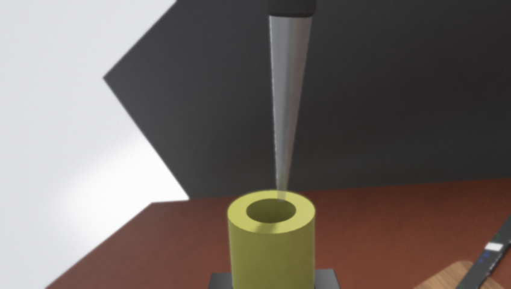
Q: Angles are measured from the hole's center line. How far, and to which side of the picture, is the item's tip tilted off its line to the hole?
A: 4° to the left

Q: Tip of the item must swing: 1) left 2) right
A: 2

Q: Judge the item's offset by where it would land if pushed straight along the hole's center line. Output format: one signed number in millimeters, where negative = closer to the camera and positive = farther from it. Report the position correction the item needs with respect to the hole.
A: -5

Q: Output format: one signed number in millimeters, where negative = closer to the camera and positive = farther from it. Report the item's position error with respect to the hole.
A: 5

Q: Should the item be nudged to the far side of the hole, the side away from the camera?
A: No

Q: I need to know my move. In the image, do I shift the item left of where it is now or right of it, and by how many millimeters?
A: Left of it, 3 mm
